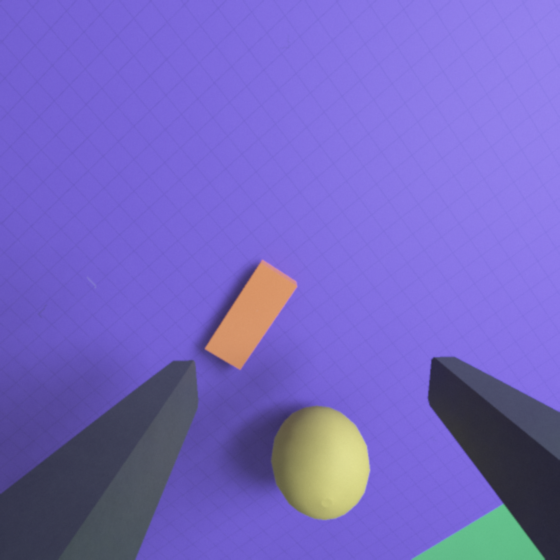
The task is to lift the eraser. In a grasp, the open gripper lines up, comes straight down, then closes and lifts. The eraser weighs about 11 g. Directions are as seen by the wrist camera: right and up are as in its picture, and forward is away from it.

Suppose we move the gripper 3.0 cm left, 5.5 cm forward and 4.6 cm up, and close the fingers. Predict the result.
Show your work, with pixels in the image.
Open fingertips: (170, 258) and (319, 256)
Their height above the table: 0.3 cm
Way in: clear.
The fingers overlap it by 0.9 cm from their tips.
They meet a corner or a slope.
That's too steep for friction to hold.
Answer: It slips out as the fingers close.
